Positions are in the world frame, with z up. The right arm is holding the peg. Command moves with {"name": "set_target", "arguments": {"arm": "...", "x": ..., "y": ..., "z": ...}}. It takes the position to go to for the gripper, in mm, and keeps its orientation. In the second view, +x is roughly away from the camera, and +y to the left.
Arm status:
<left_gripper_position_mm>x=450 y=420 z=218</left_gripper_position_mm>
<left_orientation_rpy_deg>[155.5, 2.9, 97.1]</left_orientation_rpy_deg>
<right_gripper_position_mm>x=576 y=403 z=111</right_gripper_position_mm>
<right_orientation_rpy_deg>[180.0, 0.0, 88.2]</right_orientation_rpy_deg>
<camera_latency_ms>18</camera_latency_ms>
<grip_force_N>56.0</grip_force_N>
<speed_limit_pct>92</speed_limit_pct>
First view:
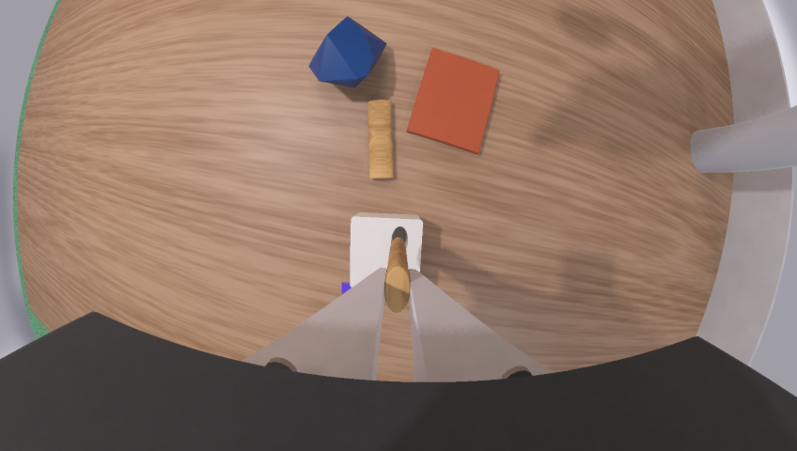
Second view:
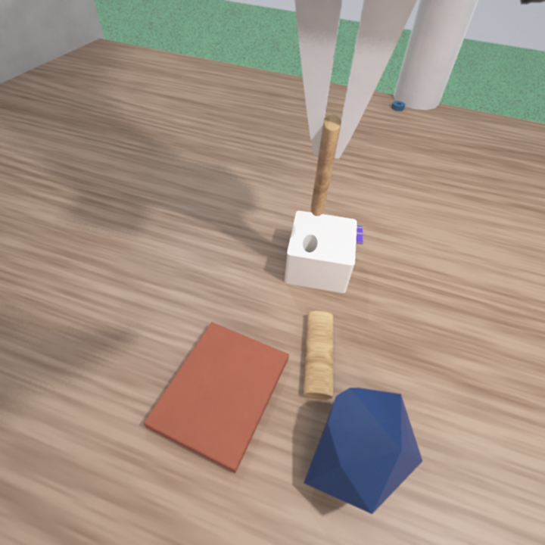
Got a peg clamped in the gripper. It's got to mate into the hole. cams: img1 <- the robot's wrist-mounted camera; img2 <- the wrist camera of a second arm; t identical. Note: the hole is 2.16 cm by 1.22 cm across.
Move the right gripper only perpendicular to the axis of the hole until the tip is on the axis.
{"name": "set_target", "arguments": {"arm": "right", "x": 575, "y": 404, "z": 111}}

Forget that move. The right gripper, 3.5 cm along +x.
{"name": "set_target", "arguments": {"arm": "right", "x": 611, "y": 403, "z": 111}}
